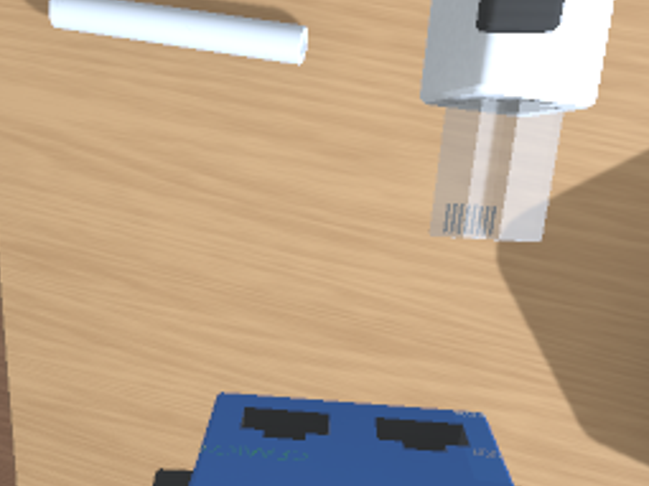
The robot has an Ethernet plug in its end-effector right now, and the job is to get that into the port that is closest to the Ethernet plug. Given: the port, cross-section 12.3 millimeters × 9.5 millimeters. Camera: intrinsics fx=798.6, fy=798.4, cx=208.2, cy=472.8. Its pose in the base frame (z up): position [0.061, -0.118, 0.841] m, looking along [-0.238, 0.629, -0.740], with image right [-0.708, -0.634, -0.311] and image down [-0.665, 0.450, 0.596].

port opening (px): (421, 431)
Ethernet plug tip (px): (484, 239)
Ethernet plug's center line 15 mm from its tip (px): (504, 105)
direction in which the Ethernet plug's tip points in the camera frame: [-0.06, 0.95, 0.29]
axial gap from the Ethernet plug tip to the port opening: 26.5 mm
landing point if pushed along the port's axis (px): (447, 433)
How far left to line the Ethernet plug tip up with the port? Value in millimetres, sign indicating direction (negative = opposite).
3.5
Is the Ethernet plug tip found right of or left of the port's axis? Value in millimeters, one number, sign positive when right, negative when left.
3.5
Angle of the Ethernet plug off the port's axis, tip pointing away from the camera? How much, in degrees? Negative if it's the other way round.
-11
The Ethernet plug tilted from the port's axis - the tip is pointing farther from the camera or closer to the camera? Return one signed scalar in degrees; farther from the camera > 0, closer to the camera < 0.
-11
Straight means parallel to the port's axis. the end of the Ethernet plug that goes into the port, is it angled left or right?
right
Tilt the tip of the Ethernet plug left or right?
Left
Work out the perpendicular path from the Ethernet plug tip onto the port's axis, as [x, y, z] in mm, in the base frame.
[2.6, 2.3, 0.6]
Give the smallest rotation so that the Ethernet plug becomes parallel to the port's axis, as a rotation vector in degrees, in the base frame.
[-9, -8, -2]
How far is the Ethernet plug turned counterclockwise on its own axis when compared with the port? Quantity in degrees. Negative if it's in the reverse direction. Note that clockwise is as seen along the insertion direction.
28
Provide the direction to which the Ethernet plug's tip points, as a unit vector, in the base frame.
[-0.67, 0.65, 0.37]
